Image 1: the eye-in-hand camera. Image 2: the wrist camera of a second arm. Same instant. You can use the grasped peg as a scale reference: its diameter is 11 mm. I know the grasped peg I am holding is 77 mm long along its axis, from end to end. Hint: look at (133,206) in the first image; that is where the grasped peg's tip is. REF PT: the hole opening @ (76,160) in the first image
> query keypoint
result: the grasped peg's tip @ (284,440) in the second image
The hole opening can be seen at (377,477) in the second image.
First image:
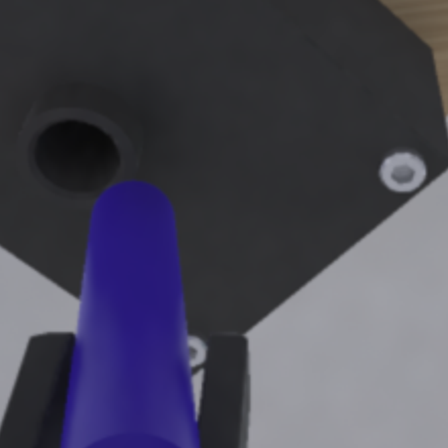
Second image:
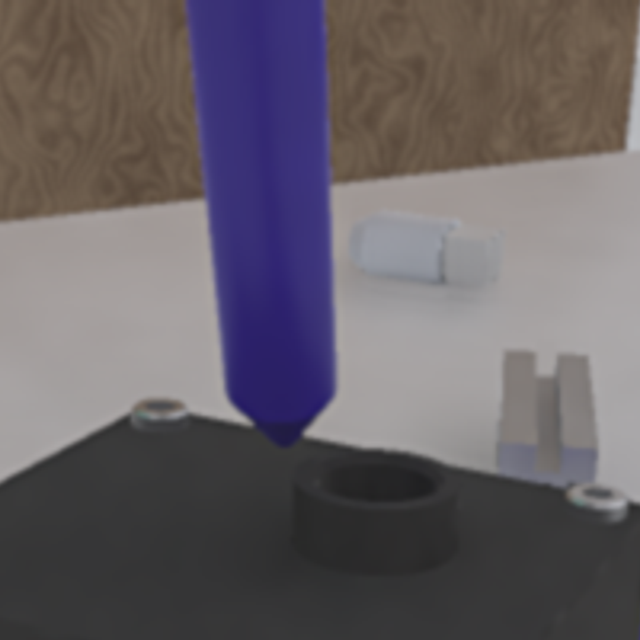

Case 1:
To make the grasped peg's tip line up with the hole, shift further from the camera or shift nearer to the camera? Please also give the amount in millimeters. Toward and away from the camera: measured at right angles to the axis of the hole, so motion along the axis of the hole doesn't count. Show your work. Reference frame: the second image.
The second image: tip at (284,440), hole at (377,477)
The first image: tip at (133,206), hole at (76,160)
Let g be the gap along the axis, d the offset away from the second image's camera, and s the offset to the right in the second image
s ≈ -9.3 mm
In the second image it looks 3.2 mm out along the axis: 0.94 g + 0.35 d + 0.01 s = 3.2
In the first image it looks 3.6 mm out along the axis: 0.56 g + 0.82 d + 0.04 s = 3.6
Solving: g = 2.3 mm, d = 3.3 mm
=> 3.3 mm nearer
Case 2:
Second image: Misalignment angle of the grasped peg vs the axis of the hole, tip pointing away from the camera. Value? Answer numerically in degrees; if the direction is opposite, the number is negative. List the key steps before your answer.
If it were straight, the grasped peg would be seen about 71° from end-on
It's seen about 51° from end-on
Its tail end leans 71 - 51 = 20° nearer to the camera, so its tip points further from the camera
=> +20
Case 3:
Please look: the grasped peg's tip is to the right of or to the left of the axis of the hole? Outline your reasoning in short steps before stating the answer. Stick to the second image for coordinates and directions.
Tip at (284,440), hole at (377,477)
Gap along the axis ≈ 2.2 mm
Pushed straight in, it lands at (284,462)
Its miss has a component of 92.9 px to the left
Scale that way ≈ 9.98 px/mm
Offset = 92.9 / 9.98 = 9.3 mm
=> Left
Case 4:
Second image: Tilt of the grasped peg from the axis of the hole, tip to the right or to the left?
Right
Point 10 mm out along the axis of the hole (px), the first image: (61,200)
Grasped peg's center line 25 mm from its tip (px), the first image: (132,266)
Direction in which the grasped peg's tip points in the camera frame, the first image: [-0.16, -0.23, 0.96]
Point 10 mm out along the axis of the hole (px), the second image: (381,377)
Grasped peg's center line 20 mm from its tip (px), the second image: (273,264)
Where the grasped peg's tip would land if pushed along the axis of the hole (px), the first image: (135,197)
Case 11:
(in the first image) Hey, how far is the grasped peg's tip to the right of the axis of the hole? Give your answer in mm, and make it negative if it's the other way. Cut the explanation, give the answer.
+9.3
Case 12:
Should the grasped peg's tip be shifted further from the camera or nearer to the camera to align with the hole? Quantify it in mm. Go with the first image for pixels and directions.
3.4 mm nearer
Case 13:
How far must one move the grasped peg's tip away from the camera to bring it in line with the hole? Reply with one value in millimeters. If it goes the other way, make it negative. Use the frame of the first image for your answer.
-3.4
